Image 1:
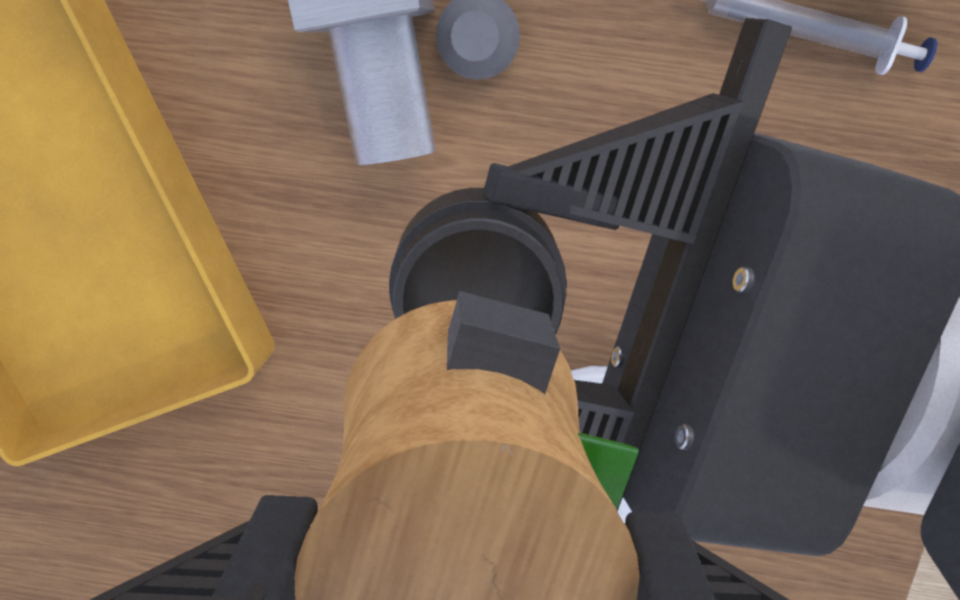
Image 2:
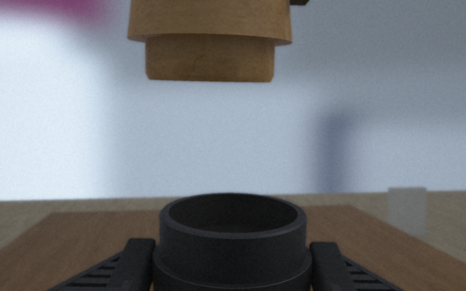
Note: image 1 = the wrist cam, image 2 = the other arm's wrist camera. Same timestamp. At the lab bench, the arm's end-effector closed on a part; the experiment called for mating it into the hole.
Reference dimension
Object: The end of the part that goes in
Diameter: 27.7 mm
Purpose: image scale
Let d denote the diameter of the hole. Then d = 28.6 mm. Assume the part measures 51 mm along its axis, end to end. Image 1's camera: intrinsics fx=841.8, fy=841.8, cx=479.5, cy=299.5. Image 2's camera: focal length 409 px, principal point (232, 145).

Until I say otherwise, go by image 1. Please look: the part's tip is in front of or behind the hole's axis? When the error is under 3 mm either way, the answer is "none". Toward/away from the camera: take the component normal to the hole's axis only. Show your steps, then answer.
Image 1: tip at (460, 388), hole at (478, 303)
Image 2: tip at (210, 80), hole at (233, 210)
Let g be the gap along the axis, d the offset away from image 1's camera, and s the offset to the right in image 1
s ≈ -3.1 mm
In image 1 it looks 13.4 mm out along the axis: 0.31 g + 0.95 d + 0.03 s = 13.4
In image 2 it looks 27.8 mm out along the axis: 0.96 g - 0.07 d - 0.29 s = 27.8
Solving: g = 28.4 mm, d = 4.9 mm
=> behind
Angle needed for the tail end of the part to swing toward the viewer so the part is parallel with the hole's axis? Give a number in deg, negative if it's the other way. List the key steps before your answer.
If it were straight, the part would be seen about 24° from end-on
It's seen about 24° from end-on
Its tail end leans 24 - 24 = 0°
=> 0
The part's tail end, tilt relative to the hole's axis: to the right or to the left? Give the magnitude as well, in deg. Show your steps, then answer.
Tip at (460, 388)
50 mm back along its center line: (467, 588)
If it were straight, that would be at (454, 588)
The difference has a component of 13.3 px to the right
At about 9.8 px/mm, that's 13.3 / 9.8 = 1.4 mm
Its tail end leans asin(1.4 / 50) = 2° that way, so its tip points to the left
=> 2° right
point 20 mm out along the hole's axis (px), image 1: (479, 340)
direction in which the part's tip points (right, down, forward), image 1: [-0.04, -0.31, 0.95]
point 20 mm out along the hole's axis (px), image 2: (234, 121)
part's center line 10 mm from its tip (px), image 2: (210, 33)
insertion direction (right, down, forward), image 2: [-0.02, 0.99, 0.14]
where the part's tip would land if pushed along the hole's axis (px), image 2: (208, 207)
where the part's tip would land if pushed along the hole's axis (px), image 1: (462, 327)
